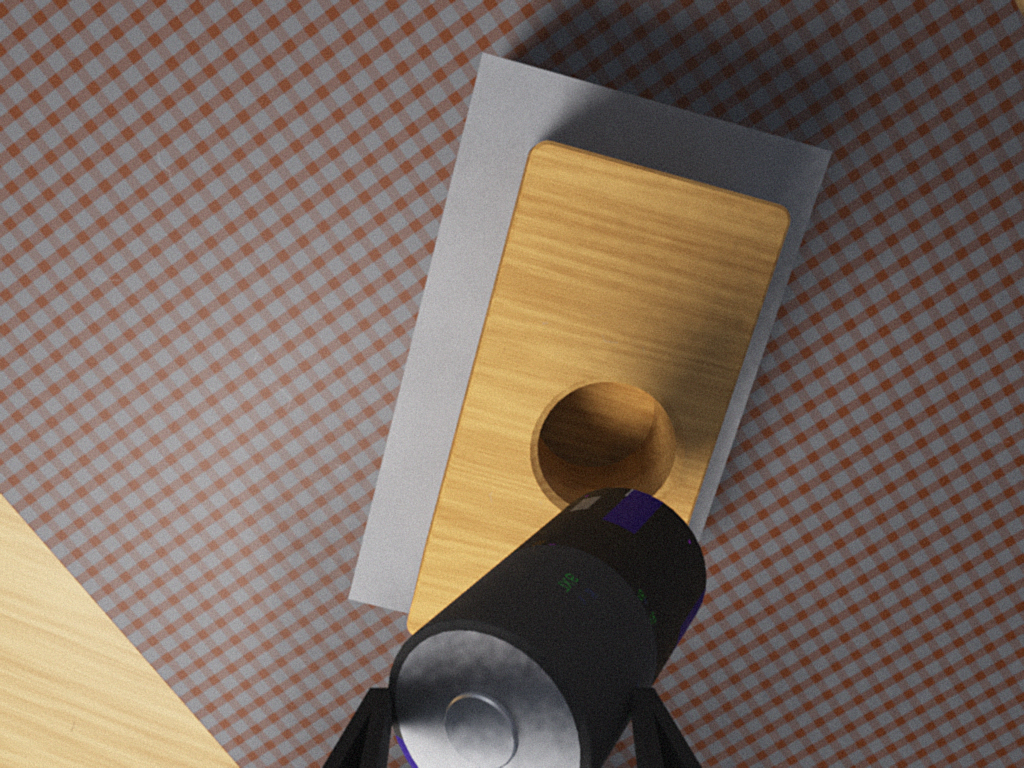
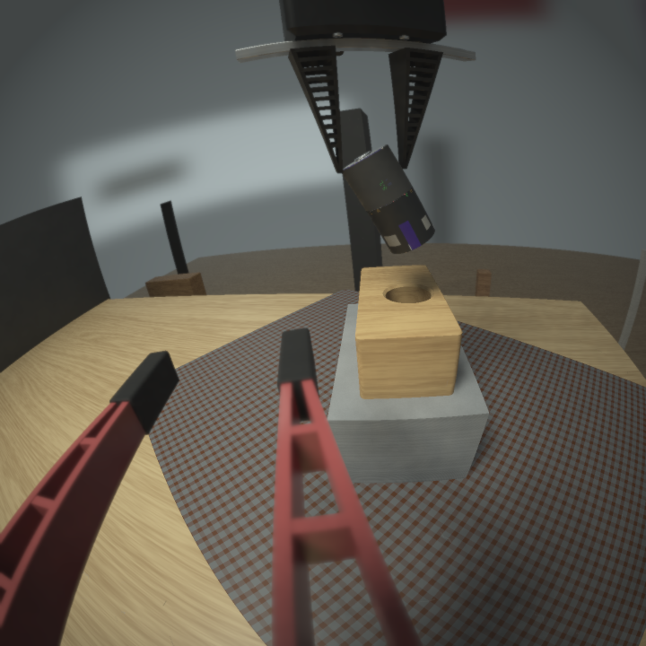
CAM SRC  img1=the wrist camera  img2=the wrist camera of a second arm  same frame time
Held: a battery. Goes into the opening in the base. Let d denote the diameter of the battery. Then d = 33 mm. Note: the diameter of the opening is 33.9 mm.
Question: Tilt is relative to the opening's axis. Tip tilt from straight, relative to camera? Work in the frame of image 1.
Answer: 9° away from the camera.
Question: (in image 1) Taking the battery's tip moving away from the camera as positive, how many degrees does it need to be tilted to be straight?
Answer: -9°
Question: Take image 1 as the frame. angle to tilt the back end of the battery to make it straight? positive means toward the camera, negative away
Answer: -9°
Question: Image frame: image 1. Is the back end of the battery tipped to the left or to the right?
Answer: left
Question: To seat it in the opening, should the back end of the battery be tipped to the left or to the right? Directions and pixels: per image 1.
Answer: right
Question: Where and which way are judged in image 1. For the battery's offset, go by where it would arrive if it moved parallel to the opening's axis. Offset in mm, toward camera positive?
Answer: -10.0 mm
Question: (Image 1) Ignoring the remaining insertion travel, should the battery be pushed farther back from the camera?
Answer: No.
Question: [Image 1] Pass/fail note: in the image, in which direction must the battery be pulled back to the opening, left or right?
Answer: Right
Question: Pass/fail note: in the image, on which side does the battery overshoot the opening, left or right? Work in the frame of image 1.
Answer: Left
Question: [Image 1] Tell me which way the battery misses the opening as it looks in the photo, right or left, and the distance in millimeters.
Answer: Left, 3.3 millimeters
